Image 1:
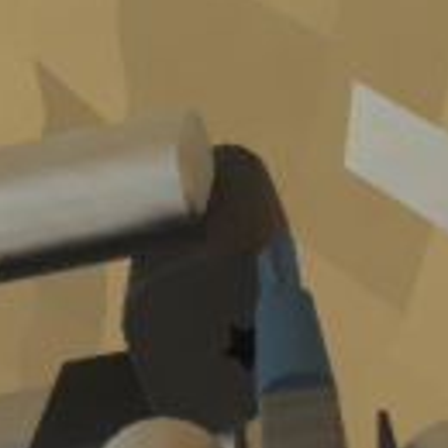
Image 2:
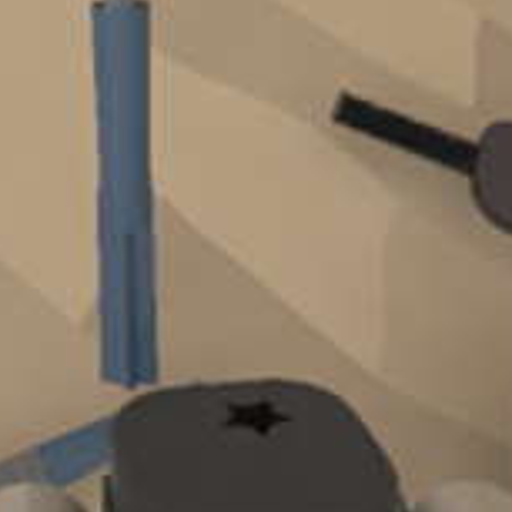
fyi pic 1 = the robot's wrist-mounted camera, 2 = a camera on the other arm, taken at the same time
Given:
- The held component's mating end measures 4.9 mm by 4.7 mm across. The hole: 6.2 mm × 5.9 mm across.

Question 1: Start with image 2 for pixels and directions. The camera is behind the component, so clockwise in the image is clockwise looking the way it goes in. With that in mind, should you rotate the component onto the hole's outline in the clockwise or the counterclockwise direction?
Rotate it in the counterclockwise direction.
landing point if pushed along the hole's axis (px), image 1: [278, 251]
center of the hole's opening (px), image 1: [246, 345]

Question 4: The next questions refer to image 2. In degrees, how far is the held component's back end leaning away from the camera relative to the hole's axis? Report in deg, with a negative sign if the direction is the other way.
0
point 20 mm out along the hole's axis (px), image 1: [251, 446]
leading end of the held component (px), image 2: [130, 379]
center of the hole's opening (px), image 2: [255, 416]
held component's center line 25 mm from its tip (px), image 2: [122, 79]

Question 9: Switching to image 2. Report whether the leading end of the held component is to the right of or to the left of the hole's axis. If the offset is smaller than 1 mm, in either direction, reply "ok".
left

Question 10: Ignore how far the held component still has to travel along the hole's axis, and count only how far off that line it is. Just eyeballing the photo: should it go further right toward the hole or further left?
It should go further right.
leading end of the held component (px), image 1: [278, 251]
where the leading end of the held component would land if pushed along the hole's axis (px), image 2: [130, 381]
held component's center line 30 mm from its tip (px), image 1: [296, 391]

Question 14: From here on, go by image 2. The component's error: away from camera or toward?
Away from the camera.

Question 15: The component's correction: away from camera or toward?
Toward the camera.
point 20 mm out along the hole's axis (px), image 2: [245, 158]

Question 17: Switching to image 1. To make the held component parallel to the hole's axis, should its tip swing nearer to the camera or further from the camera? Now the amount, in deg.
0 deg

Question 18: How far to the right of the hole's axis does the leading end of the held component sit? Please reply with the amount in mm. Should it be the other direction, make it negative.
4.7

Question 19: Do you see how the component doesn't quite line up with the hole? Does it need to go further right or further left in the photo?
It needs to go further left.

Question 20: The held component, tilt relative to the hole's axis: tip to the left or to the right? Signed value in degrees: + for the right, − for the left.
0

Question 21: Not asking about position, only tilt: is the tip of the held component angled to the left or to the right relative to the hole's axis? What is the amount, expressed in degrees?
0 deg
